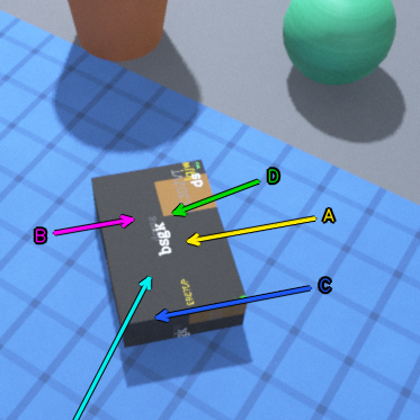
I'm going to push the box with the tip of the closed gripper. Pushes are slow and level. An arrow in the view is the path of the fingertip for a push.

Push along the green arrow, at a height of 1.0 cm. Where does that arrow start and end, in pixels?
From (257, 181) to (174, 212)

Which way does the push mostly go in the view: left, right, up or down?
left

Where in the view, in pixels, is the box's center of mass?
(164, 249)

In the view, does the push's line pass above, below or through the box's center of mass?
Above it

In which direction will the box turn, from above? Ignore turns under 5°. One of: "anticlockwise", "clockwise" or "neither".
anticlockwise
